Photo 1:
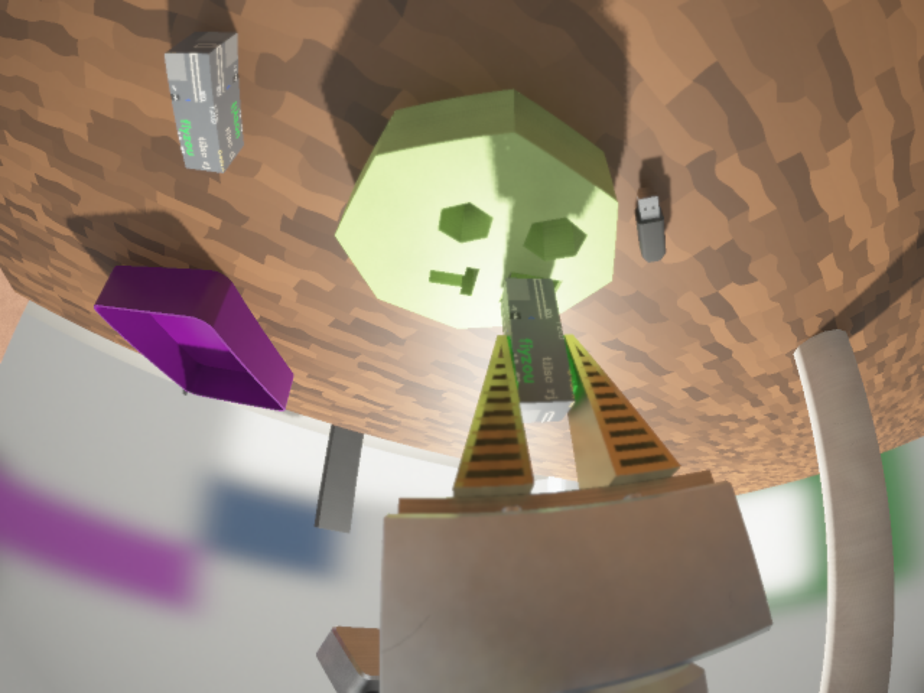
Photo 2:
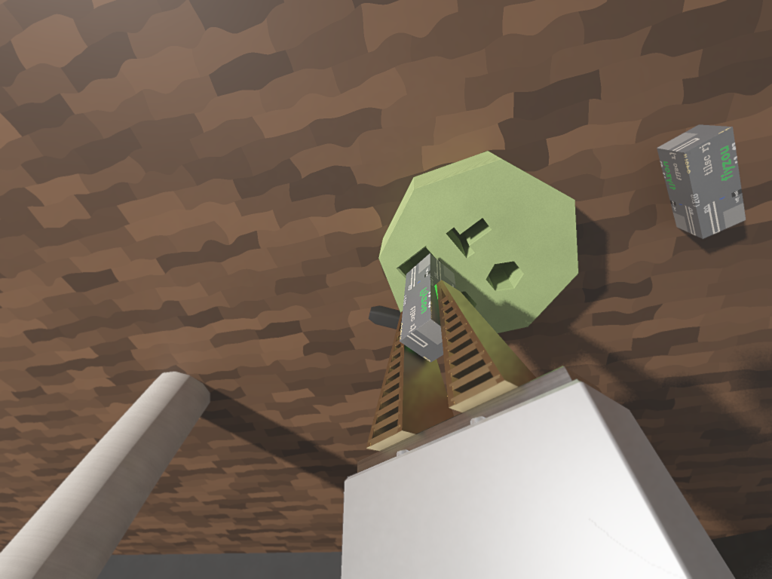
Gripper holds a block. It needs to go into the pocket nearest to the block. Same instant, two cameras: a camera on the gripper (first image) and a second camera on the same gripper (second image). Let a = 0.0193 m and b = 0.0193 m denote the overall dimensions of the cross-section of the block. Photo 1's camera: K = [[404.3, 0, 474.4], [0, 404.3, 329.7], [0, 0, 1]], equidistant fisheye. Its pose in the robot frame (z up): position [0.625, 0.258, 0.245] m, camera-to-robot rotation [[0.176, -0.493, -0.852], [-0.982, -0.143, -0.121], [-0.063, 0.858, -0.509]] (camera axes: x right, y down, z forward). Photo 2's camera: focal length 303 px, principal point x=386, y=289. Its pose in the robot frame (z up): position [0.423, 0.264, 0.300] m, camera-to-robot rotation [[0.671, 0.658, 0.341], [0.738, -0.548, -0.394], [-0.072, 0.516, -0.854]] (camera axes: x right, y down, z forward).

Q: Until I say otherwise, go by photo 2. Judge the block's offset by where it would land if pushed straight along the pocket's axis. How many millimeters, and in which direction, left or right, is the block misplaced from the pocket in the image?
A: 3.8 mm, right

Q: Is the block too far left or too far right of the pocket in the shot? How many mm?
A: Right, 3.8 mm

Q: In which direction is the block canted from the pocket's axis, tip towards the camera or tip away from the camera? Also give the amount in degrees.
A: 6 deg towards

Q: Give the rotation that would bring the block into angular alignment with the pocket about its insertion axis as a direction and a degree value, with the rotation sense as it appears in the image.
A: clockwise 7 deg

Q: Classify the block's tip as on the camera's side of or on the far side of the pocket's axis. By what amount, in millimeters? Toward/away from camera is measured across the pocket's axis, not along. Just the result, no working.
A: 1.0 mm to the far side

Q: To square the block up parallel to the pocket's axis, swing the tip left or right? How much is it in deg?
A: 3 deg left

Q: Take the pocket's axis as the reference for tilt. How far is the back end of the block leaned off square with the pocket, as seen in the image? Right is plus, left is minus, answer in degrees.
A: -3°
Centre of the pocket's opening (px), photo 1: x=529, y=292
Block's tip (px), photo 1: x=525, y=293
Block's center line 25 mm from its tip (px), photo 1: x=532, y=344
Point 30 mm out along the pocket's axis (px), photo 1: x=530, y=354
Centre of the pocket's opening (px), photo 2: x=423, y=270
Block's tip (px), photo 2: x=429, y=273
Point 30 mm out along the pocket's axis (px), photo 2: x=424, y=298
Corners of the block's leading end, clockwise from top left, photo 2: x=406, y=274, x=429, y=253, x=454, y=273, x=430, y=292
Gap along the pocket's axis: 3.2 mm
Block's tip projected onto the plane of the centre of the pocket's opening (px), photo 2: x=429, y=271
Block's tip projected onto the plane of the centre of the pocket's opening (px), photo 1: x=525, y=287

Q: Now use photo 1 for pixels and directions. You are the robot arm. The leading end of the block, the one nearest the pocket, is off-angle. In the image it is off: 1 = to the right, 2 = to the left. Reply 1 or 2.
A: 2

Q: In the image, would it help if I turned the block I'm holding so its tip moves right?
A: Yes
